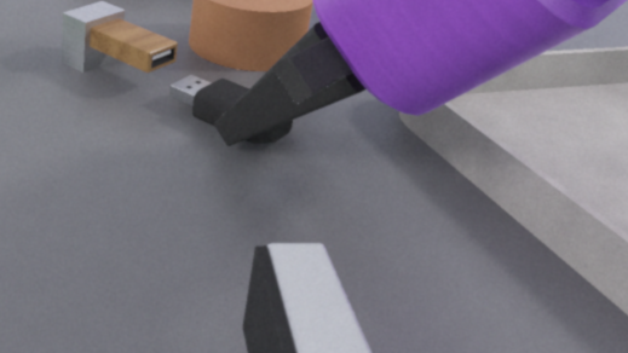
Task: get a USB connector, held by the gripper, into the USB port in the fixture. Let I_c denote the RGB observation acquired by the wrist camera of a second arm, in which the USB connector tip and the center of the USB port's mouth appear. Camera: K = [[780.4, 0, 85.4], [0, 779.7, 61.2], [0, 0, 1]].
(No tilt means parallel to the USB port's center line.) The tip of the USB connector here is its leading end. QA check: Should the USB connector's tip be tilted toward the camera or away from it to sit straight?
The tip should be tilted 1.8° away from the camera.

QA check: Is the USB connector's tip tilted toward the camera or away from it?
The tip is tilted 1.8° toward the camera.

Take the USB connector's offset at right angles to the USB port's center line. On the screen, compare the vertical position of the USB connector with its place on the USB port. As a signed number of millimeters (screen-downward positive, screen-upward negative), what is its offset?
+6.4 mm

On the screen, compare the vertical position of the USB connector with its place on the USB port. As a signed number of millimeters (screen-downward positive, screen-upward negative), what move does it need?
-6.4 mm

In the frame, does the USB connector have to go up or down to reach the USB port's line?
It has to go up in the frame.

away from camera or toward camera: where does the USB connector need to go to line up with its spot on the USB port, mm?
toward camera, 4.4 mm

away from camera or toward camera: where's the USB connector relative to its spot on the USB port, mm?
away from camera, 4.4 mm
